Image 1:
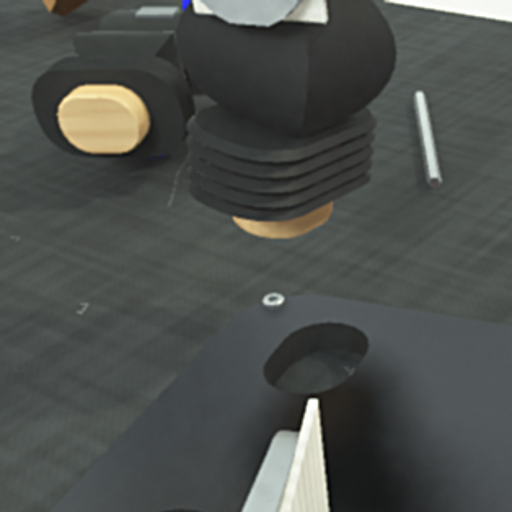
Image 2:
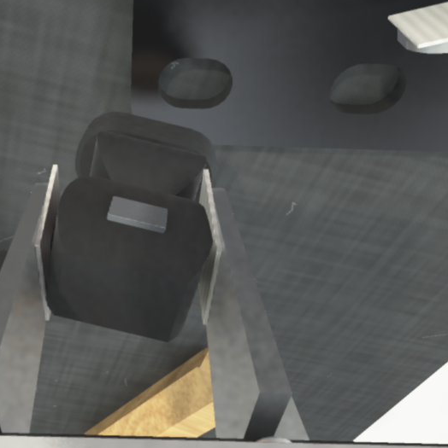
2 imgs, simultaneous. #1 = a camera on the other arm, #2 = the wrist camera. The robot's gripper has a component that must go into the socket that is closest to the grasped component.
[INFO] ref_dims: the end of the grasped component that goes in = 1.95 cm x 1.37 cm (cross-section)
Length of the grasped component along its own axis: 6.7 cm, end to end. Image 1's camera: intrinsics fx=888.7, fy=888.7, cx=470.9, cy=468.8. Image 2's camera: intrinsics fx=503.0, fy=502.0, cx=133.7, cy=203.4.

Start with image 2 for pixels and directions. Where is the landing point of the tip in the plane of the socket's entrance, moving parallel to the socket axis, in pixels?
(149, 112)
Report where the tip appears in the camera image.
(150, 146)
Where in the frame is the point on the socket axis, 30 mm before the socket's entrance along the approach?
(204, 138)
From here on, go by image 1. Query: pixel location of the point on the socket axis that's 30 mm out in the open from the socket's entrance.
(290, 198)
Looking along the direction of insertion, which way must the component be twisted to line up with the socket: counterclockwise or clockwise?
counterclockwise
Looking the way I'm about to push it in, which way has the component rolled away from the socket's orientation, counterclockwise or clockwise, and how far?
Clockwise, 10°.
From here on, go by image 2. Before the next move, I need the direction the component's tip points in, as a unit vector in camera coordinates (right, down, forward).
[0.11, -0.48, 0.87]
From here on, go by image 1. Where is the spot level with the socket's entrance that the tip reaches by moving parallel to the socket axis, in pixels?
(299, 310)
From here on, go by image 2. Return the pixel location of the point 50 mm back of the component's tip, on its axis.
(129, 244)
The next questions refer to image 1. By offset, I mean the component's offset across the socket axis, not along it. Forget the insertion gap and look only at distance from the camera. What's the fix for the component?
Move it toward the camera.
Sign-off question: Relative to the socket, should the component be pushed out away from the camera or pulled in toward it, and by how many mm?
In toward the camera, 16.3 mm
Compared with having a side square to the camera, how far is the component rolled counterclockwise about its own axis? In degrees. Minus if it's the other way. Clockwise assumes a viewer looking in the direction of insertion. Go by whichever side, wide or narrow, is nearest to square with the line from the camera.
-36
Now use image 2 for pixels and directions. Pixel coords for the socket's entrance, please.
(195, 84)
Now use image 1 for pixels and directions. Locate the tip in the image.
(282, 216)
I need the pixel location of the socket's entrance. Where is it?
(316, 356)
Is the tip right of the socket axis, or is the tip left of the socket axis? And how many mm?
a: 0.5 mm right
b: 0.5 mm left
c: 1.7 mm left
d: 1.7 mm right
c
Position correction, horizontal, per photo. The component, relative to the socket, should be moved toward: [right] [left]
Right
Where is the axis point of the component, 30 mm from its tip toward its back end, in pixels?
(291, 36)
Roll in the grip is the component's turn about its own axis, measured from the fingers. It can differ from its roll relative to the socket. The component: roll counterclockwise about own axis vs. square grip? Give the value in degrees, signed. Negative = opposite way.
-10
